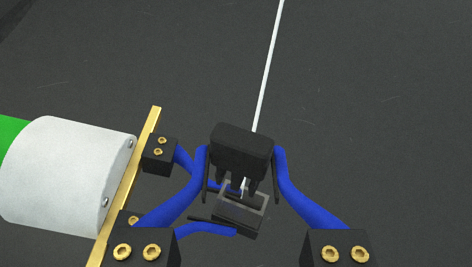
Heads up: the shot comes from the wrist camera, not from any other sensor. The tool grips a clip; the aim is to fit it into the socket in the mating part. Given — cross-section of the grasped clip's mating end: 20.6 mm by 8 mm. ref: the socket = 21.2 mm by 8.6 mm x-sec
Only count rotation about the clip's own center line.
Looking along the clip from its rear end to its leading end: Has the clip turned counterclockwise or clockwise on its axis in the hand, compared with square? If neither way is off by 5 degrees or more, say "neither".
Clockwise

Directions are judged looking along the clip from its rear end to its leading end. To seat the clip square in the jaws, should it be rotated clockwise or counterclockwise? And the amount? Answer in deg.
21 degrees counterclockwise

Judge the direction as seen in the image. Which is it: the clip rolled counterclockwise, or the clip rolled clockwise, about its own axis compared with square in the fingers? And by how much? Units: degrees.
21 degrees clockwise

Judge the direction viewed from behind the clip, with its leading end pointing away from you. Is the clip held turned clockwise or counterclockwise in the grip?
Clockwise
